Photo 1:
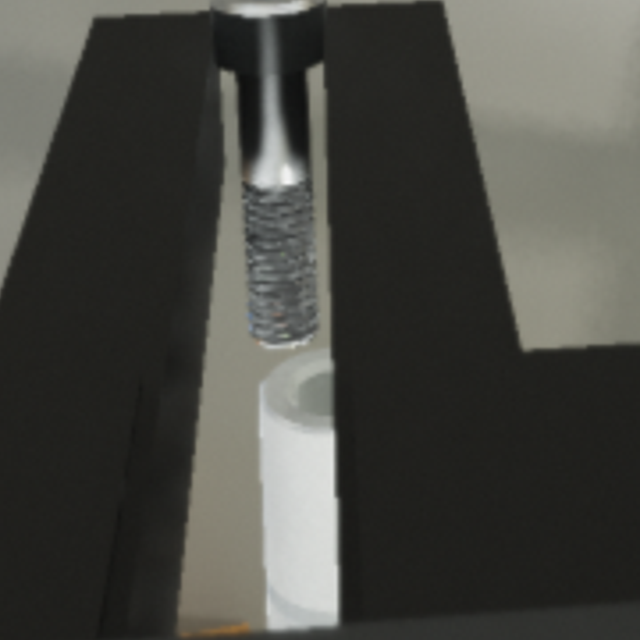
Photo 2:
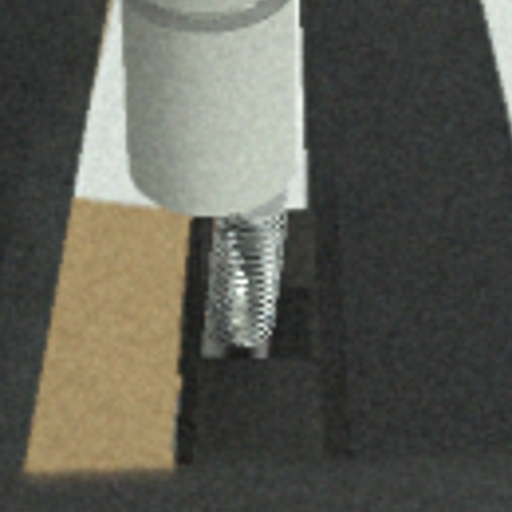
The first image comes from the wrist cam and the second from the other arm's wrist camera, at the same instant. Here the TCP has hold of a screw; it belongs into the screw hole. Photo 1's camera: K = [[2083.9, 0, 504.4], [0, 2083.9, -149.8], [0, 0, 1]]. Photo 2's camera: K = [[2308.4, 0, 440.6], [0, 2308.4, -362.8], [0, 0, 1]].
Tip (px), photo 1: [284, 333]
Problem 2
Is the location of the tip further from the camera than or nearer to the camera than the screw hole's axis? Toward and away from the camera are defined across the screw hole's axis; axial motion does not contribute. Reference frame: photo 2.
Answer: Further
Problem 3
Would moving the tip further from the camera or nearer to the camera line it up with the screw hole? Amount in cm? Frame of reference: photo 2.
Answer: Nearer, 0.4 cm
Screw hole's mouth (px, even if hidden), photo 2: [213, 162]
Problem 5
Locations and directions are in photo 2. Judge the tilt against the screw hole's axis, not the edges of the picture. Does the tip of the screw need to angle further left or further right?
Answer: Further left
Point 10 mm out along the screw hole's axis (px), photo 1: [335, 282]
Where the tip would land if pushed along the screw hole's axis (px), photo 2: [252, 126]
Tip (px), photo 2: [253, 196]
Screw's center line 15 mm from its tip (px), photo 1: [276, 161]
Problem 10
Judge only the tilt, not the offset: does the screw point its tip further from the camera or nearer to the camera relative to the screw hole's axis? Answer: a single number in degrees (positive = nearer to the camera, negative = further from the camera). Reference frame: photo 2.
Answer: 1
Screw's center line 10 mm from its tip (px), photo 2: [243, 287]
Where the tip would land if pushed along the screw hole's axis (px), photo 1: [287, 409]
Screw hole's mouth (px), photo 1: [338, 386]
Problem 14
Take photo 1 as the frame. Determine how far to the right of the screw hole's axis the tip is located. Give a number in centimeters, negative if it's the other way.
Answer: -0.4
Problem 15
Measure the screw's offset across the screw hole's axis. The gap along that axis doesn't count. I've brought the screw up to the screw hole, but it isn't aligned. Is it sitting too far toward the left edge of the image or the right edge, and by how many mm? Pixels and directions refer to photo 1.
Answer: The left edge, 4 mm
